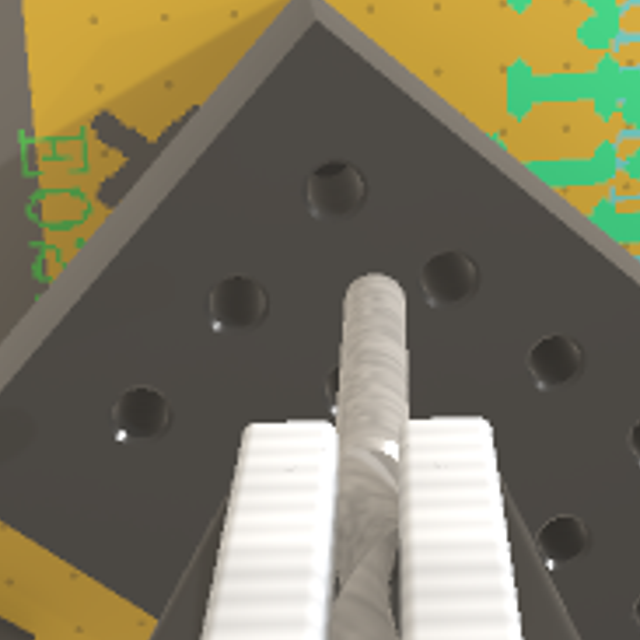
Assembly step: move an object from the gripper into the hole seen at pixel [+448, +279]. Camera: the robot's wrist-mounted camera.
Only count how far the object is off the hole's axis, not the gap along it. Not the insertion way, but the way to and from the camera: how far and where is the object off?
10.9 mm too close to the camera

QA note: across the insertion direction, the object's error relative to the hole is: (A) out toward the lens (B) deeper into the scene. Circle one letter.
A

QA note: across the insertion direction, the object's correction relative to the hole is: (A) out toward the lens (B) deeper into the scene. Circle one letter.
B

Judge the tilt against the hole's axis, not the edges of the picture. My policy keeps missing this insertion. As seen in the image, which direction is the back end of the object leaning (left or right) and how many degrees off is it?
Left, 8 degrees

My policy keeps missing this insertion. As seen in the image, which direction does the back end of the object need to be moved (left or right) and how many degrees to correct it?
Right, 8 degrees

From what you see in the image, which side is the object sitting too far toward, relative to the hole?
The left

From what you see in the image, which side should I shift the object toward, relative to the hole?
The right
